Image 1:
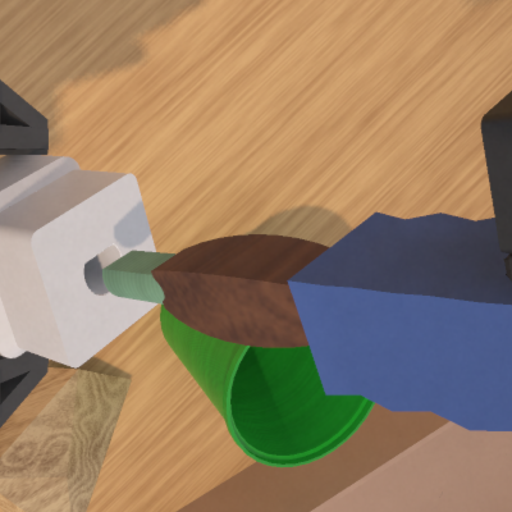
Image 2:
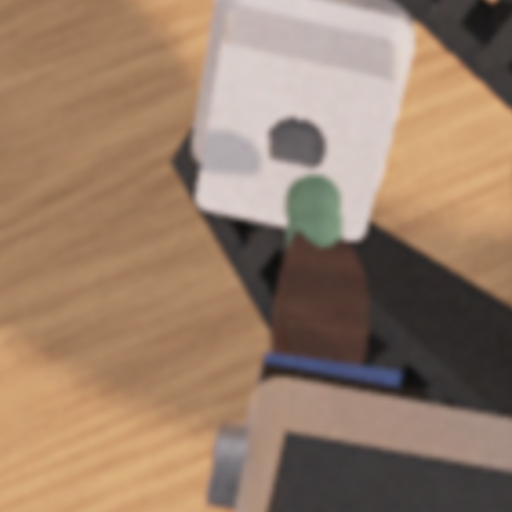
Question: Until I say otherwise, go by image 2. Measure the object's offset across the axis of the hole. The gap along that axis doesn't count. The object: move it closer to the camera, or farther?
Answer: Closer
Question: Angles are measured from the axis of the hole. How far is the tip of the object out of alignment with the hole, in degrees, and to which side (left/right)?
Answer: 4 degrees, left
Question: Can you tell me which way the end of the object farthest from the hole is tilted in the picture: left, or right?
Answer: Right
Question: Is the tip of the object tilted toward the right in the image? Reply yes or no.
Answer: no
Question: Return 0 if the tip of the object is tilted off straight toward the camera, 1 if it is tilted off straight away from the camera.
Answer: 0
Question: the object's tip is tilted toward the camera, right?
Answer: yes
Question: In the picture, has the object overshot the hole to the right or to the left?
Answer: It has overshot to the right.
